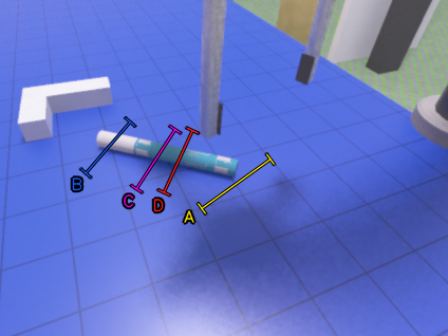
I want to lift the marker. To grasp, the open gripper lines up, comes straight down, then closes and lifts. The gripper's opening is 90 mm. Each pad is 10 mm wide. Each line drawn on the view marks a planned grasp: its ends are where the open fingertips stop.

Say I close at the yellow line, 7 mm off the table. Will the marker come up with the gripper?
No
